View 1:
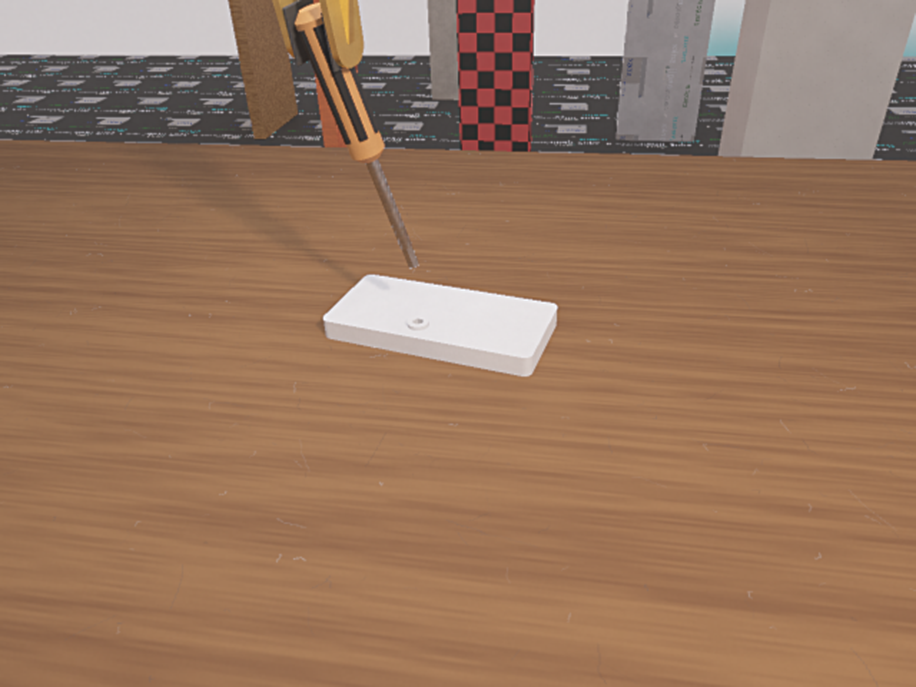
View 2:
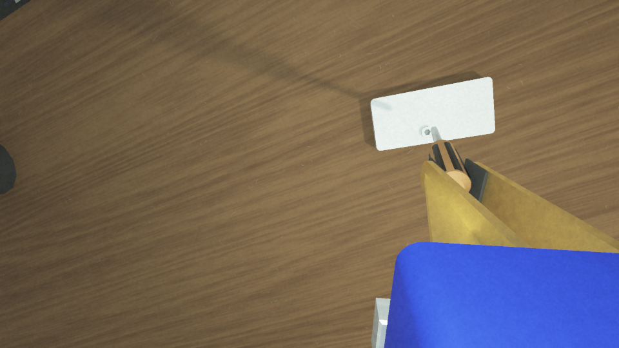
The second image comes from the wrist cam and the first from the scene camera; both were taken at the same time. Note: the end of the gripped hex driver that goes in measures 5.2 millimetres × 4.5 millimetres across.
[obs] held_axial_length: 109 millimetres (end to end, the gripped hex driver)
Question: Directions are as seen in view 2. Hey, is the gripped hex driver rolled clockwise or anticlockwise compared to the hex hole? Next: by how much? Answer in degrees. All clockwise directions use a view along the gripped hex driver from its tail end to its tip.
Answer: Can't tell exactly from this view: probably between 31° clockwise and 6° anticlockwise. I'd look again from closer, or from another side.
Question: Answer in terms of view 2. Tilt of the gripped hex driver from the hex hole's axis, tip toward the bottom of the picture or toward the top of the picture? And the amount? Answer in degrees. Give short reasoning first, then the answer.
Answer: Tip at (433, 129)
50 mm back along its center line: (440, 148)
If it were straight, that would be at (458, 131)
The difference has a component of 18.7 px toward the bottom of the picture
At about 1.64 px/mm, that's 18.7 / 1.64 = 11.4 mm
Its tail end leans asin(11.4 / 50) = 13° that way, so its tip points toward the top of the picture
Answer: 13° up
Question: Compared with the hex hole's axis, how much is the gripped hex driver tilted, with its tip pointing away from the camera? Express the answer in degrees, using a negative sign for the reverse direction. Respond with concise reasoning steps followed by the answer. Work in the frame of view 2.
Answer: Tip at (433, 129)
50 mm back along its center line: (440, 148)
If it were straight, that would be at (458, 131)
The difference has a component of 13.1 px nearer to the camera
At about 1.69 px/mm, that's 13.1 / 1.69 = 7.8 mm
Its tail end leans asin(7.8 / 50) = 9° that way, so its tip points further from the camera
Answer: +9
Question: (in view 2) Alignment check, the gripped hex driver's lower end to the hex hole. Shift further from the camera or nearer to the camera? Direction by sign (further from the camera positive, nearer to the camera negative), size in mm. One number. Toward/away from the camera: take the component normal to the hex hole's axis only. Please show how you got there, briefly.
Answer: View 2: tip at (433, 129), hex hole at (427, 132)
View 1: tip at (413, 265), hex hole at (418, 321)
Let g be the gap along the axis, d the offset away from view 2's camera, and s the offset downward in view 2
s ≈ -3.0 mm
In view 2 it looks 4.2 mm out along the axis: 0.26 g + 0.96 d + 0.02 s = 4.2
In view 1 it looks 24.4 mm out along the axis: 0.85 g - 0.35 d - 0.38 s = 24.4
Solving: g = 26.3 mm, d = -2.7 mm
Answer: +2.7
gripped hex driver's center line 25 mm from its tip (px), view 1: (394, 216)
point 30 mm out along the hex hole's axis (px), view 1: (413, 261)
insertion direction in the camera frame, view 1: [0.03, 0.83, 0.55]
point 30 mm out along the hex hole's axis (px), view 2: (438, 133)
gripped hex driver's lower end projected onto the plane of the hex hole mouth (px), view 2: (424, 128)
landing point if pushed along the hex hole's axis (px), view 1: (417, 316)
